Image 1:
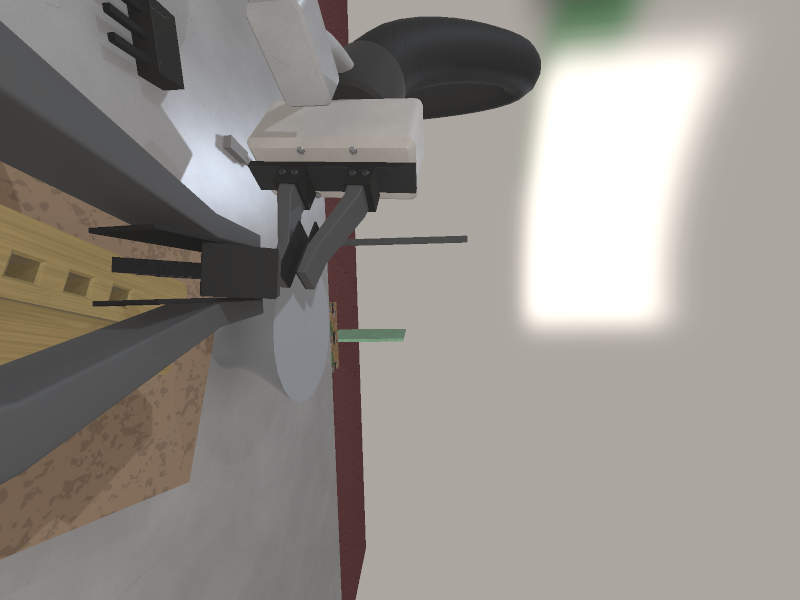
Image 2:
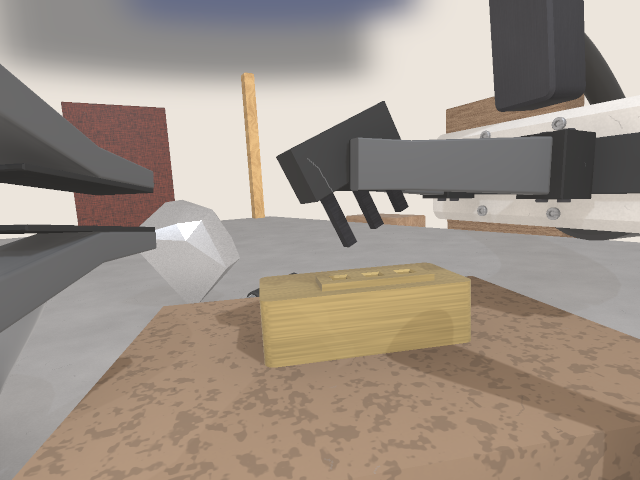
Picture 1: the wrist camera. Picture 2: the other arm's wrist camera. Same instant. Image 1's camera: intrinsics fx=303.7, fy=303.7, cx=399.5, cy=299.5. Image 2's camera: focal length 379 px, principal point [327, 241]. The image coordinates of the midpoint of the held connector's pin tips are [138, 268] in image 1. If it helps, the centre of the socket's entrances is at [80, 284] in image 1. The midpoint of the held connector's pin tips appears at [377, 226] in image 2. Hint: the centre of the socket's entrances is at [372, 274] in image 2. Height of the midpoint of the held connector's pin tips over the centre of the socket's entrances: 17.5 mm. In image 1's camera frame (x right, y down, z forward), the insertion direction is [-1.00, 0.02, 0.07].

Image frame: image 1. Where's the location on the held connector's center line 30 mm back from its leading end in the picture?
[258, 275]

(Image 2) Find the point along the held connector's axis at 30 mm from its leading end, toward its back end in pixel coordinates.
[338, 145]

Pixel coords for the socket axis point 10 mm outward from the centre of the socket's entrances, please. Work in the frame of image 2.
[371, 246]

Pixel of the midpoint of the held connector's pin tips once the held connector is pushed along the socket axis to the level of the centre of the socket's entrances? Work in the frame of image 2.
[379, 276]

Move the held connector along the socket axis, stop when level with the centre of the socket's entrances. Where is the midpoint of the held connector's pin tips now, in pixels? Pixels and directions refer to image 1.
[80, 269]

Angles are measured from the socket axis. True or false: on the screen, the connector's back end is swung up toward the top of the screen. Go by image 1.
False

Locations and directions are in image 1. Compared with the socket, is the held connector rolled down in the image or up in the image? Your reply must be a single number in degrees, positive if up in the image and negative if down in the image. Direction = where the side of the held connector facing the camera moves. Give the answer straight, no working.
-17

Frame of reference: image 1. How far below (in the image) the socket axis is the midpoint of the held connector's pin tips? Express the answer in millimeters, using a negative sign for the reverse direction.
-4.1

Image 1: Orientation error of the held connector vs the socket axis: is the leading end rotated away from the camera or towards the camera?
Towards

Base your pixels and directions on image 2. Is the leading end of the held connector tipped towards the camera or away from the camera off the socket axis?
Away

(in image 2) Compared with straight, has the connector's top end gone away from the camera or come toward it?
Toward

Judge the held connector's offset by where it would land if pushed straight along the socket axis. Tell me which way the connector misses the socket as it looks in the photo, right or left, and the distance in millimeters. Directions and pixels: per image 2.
Right, 2.1 millimeters

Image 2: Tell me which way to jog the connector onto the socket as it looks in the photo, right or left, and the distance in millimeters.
Left, 2.1 millimeters
